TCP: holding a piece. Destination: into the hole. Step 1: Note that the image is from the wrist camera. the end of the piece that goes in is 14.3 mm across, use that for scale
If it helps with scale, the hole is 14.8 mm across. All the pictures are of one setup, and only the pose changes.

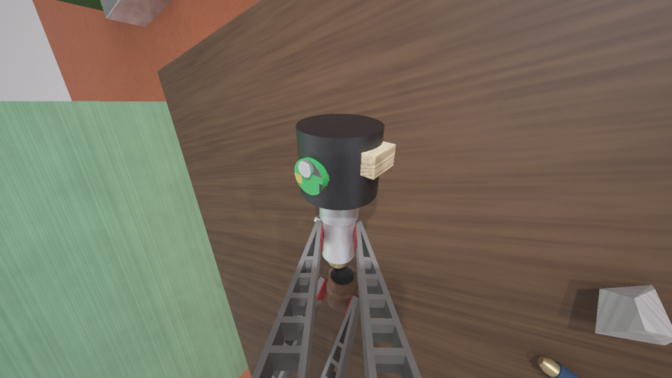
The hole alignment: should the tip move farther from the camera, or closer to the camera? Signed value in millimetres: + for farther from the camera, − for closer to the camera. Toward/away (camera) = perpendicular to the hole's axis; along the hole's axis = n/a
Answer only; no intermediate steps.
3.4

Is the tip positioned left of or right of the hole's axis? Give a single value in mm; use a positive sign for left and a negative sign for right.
2.9

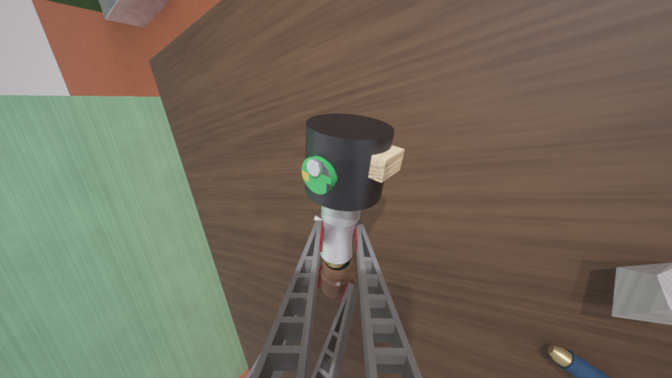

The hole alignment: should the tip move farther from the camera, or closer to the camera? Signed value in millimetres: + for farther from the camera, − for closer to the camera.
1.2

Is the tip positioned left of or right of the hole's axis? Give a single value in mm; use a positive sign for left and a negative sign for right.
1.4

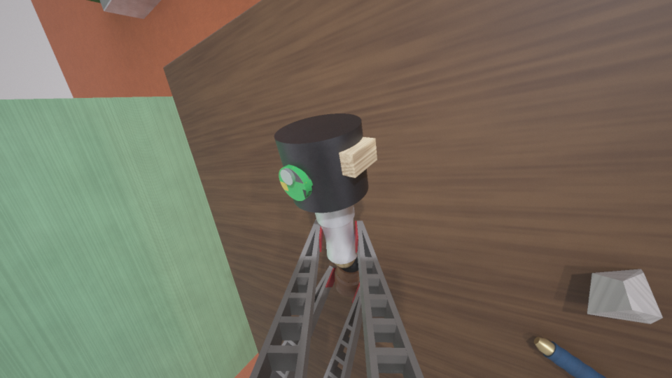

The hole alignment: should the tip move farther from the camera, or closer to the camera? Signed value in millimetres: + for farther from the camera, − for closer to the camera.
13.4

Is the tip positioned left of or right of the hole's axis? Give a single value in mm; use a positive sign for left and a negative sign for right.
3.7

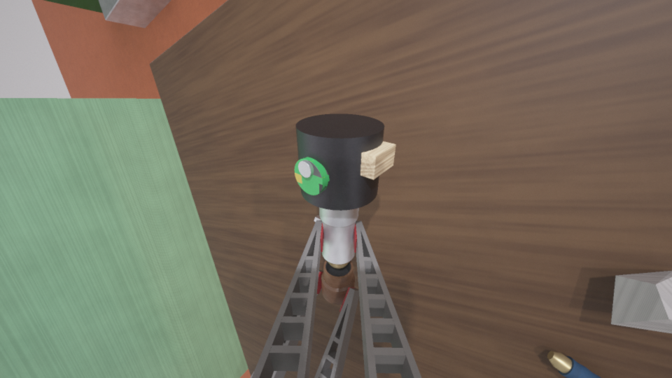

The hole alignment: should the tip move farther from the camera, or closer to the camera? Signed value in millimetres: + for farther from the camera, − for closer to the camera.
0.0

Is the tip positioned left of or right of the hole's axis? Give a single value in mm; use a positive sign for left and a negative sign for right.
0.0

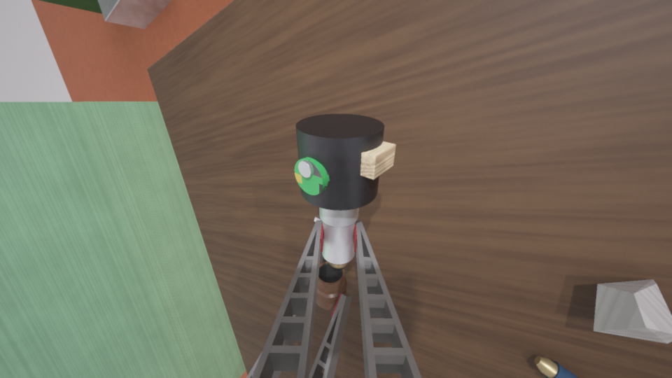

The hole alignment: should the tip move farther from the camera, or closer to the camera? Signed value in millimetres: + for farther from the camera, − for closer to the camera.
0.1

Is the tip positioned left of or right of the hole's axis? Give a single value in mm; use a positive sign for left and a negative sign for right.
-5.0

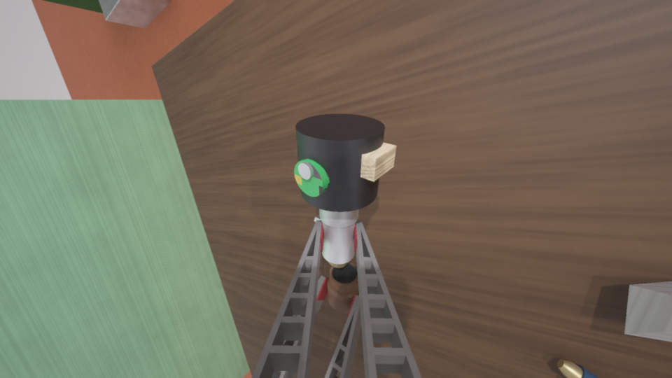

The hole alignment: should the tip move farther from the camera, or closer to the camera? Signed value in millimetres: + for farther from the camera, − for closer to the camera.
-3.6

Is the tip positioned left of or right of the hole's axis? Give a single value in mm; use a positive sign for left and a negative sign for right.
4.0

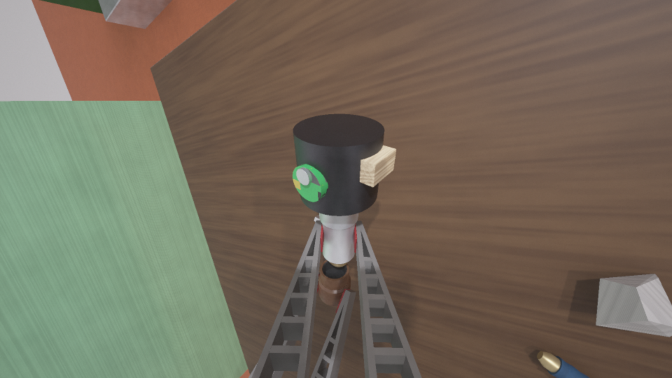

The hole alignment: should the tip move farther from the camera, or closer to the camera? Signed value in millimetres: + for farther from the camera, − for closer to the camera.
0.6

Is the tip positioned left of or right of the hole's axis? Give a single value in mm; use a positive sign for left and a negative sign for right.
-2.6

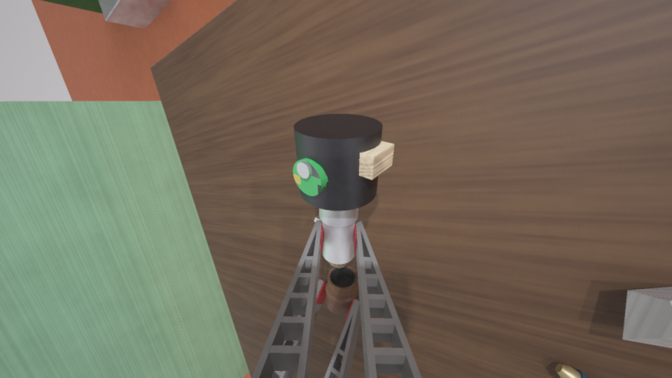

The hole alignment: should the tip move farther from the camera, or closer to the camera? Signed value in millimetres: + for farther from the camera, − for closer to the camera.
-4.7

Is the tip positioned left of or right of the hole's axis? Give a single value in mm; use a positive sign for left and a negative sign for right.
2.6
